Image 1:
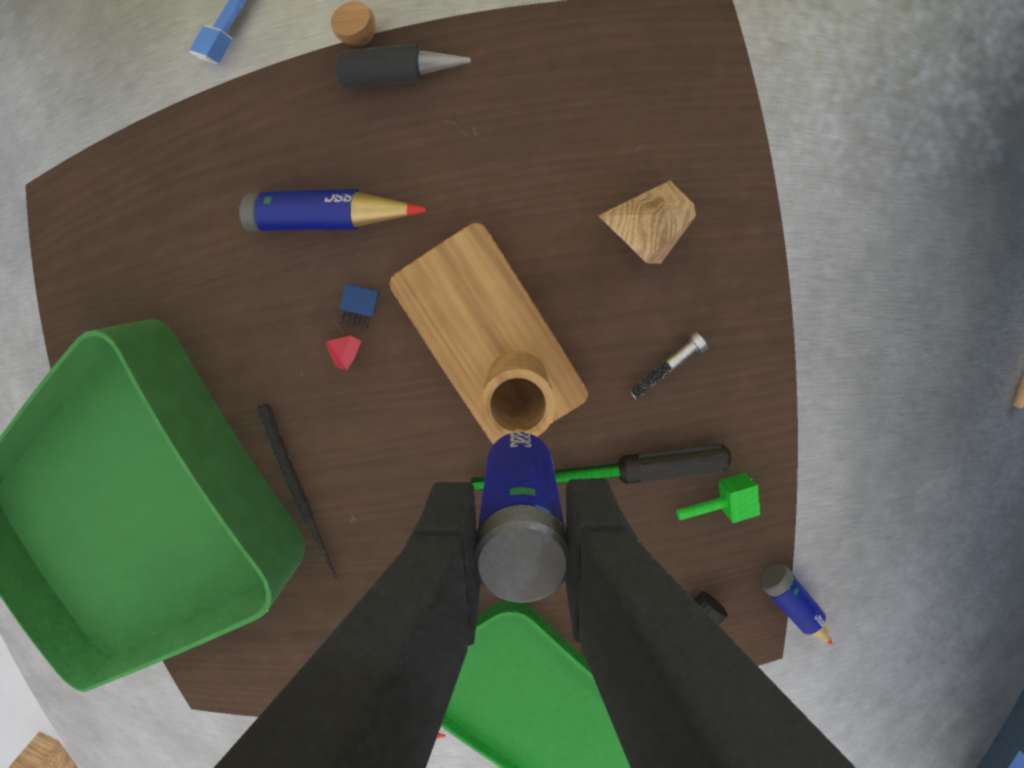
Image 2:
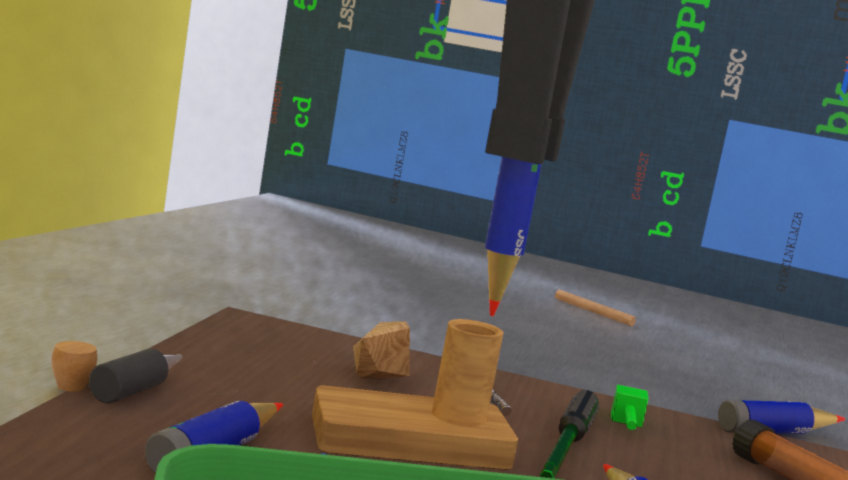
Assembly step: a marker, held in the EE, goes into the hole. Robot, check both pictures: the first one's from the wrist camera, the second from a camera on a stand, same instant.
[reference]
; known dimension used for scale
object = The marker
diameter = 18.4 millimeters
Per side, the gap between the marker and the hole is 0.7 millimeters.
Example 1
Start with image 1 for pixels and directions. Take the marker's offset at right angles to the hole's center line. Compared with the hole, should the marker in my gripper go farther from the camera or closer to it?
It should go closer to the camera.
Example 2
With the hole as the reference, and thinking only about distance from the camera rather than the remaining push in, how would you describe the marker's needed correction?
Closer to the camera
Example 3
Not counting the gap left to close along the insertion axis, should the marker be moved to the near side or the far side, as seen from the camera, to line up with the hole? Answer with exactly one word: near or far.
near
